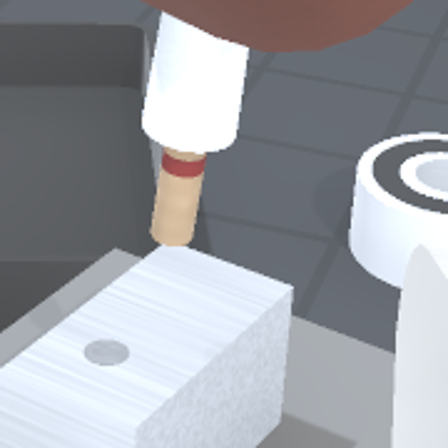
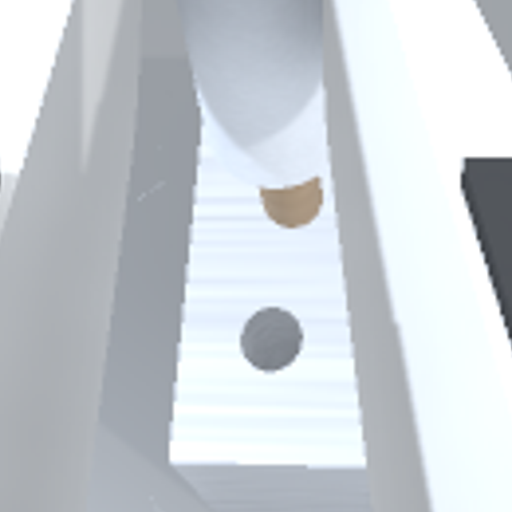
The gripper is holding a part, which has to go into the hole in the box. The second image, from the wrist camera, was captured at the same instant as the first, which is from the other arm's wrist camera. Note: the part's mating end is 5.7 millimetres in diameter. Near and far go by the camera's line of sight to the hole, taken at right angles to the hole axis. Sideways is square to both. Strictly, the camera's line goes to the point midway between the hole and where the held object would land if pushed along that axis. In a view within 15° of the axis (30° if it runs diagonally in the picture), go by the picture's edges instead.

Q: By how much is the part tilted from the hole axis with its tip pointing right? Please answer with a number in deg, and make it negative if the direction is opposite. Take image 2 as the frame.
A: -5
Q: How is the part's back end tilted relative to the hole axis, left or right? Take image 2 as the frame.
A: Right
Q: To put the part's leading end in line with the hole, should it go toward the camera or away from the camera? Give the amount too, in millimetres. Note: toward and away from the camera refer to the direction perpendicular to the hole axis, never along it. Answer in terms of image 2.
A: Toward, 4 mm
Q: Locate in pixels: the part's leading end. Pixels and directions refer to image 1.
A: (171, 235)
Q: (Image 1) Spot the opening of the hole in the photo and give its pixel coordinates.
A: (106, 352)
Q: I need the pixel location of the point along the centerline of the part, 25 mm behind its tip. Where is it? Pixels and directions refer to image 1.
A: (198, 72)
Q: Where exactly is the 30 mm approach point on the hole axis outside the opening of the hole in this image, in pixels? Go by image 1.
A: (113, 160)
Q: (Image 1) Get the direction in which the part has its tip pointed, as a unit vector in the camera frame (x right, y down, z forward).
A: [-0.14, 0.84, 0.53]
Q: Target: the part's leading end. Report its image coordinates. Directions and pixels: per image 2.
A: (292, 199)
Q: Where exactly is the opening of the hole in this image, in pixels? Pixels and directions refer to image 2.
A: (271, 339)
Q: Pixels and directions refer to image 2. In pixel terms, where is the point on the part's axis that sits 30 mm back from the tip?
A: (261, 44)
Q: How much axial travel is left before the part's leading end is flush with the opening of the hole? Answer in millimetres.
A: 17 mm
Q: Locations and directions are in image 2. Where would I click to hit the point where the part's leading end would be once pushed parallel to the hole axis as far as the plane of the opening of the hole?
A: (322, 265)
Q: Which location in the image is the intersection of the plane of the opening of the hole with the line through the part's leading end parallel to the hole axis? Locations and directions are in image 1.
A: (165, 339)
